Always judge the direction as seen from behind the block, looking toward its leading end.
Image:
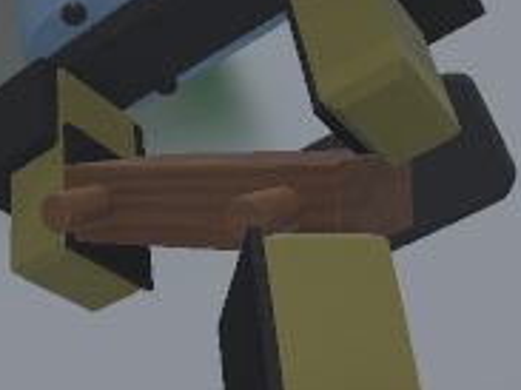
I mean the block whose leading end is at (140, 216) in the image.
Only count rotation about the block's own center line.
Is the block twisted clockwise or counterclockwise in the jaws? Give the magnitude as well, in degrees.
25° counterclockwise
